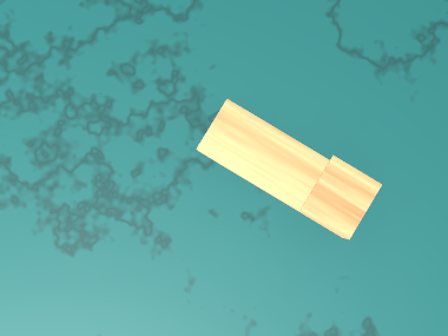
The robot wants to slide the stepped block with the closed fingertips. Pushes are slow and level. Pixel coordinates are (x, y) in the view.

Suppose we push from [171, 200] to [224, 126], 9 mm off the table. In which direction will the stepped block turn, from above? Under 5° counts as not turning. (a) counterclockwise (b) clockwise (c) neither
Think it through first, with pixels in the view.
In the view, it goes mostly up.
The center of mass is at [303, 178].
The push's line passes left of the center of mass.
Pushing up, left of the center of mass, turns it clockwise.
Answer: b
